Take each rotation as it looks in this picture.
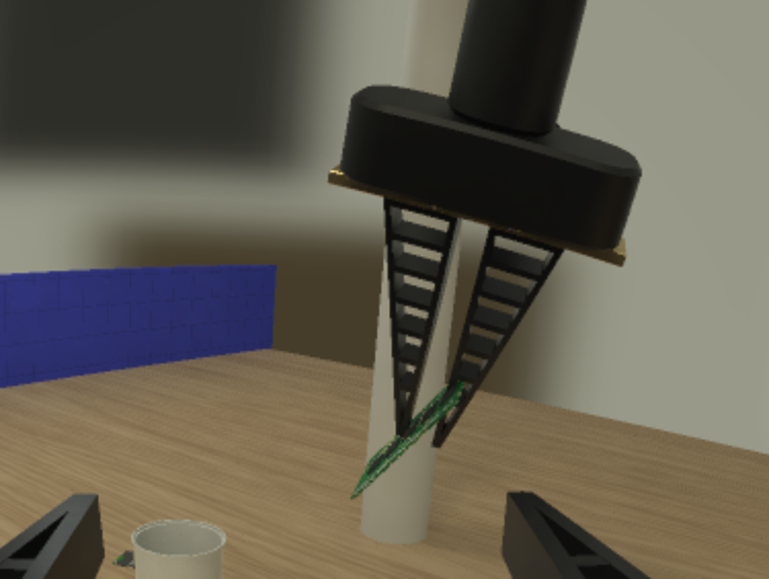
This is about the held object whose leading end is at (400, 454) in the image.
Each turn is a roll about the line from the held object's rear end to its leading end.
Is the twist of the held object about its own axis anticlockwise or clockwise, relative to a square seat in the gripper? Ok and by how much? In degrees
Clockwise, 26°

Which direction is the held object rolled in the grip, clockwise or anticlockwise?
Clockwise

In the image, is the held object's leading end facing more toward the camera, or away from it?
Toward
